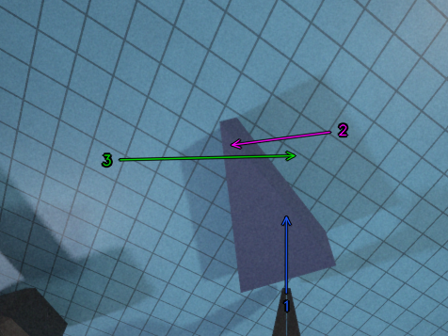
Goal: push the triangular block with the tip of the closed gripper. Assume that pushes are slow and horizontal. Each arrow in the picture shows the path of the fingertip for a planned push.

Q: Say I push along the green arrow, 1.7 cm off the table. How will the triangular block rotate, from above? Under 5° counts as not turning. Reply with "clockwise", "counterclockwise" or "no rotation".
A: clockwise
